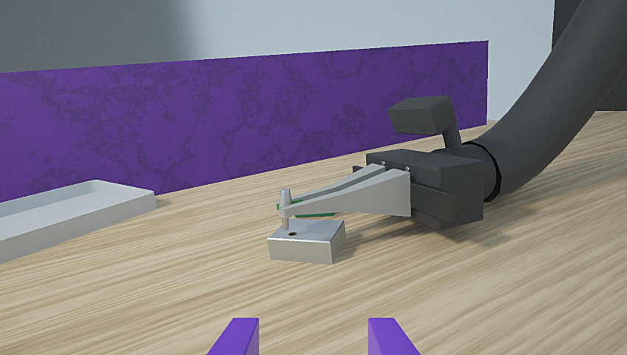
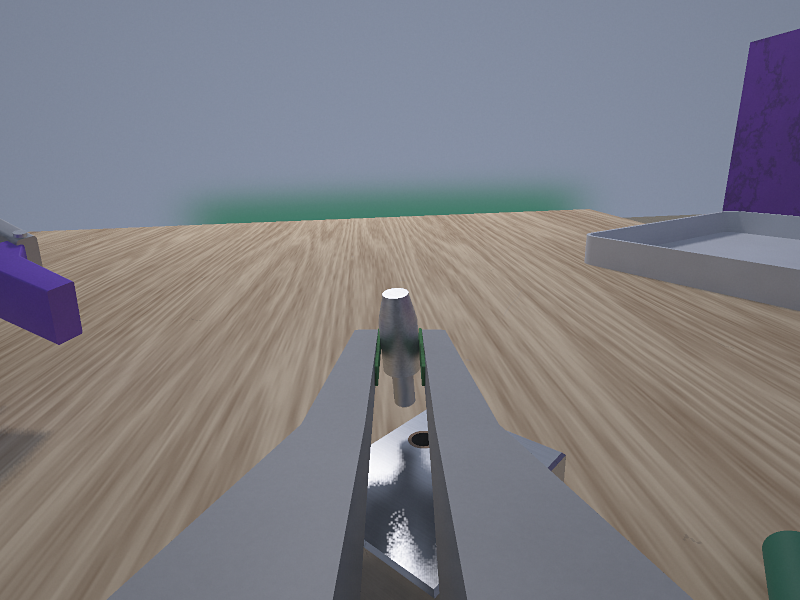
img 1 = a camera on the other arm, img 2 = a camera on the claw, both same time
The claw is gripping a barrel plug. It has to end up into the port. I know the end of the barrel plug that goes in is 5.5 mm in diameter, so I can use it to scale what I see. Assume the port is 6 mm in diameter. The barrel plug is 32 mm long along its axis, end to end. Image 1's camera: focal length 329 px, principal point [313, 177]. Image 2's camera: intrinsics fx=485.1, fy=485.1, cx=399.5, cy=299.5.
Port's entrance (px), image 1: [292, 234]
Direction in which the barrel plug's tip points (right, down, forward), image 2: [0.08, 0.91, 0.41]
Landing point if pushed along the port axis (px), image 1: [286, 238]
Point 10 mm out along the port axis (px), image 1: [290, 222]
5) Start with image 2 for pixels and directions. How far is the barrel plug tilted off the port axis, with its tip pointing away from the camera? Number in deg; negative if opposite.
7
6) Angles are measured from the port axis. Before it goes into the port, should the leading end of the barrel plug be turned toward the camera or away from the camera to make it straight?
toward
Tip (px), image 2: [405, 403]
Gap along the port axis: 7.2 mm
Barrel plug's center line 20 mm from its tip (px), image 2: [399, 336]
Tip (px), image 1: [285, 229]
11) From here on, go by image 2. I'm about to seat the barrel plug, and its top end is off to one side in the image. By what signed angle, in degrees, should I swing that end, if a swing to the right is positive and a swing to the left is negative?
3°
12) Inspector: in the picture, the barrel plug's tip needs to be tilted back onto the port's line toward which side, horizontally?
Left
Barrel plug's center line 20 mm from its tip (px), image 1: [285, 204]
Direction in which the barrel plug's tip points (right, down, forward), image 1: [-0.02, 0.97, 0.25]
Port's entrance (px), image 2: [423, 439]
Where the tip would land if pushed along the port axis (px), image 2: [405, 427]
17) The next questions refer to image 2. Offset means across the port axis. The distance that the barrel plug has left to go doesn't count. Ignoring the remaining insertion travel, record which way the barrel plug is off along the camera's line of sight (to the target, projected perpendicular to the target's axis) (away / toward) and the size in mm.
Away, 6.0 mm
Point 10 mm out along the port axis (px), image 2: [422, 404]
